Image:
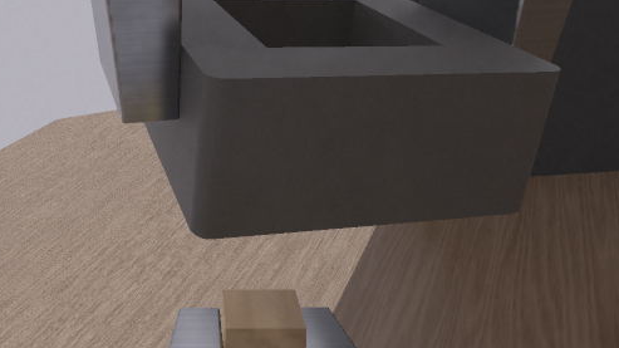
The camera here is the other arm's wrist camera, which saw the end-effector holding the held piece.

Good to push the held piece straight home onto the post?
Not yet. Tilt the held piece's tail end 6° left and 10° away from the camera, pivoting on its leading end. Turn it 15° clockwise, as seen from its tail end. Move the held piece 4.2 mm left and 4.7 mm towards the camera. Then push it straight on.
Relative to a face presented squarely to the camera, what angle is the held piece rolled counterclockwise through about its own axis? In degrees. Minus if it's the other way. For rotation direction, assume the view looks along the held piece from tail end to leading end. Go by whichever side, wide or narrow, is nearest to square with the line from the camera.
26
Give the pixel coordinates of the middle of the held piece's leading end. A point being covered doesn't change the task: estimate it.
x=299, y=145
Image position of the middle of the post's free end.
x=262, y=307
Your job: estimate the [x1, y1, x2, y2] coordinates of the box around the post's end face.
[222, 289, 306, 328]
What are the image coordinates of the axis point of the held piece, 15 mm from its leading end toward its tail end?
x=317, y=26
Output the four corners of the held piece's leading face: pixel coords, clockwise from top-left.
x=131, y=94, x=362, y=88, x=527, y=214, x=193, y=242
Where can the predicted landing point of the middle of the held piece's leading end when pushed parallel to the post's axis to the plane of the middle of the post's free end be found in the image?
x=296, y=291
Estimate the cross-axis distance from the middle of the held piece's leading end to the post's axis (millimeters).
6.3 mm
